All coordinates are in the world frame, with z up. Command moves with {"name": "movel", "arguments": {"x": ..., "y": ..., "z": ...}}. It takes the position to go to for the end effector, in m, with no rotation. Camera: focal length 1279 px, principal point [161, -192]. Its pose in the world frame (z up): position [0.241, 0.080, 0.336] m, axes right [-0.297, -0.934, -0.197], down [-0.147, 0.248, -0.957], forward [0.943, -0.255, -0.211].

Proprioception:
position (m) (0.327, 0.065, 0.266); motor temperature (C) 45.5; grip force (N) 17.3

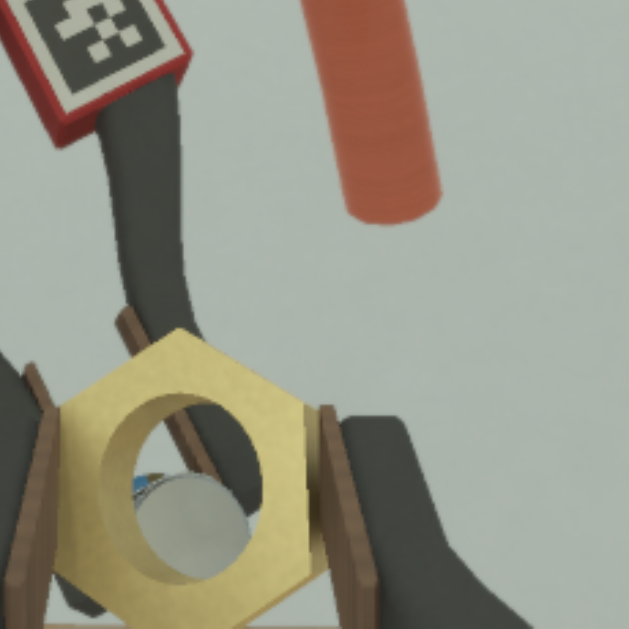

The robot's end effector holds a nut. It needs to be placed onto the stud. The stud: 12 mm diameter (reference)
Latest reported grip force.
17.3 N
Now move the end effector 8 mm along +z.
{"name": "movel", "arguments": {"x": 0.327, "y": 0.065, "z": 0.274}}
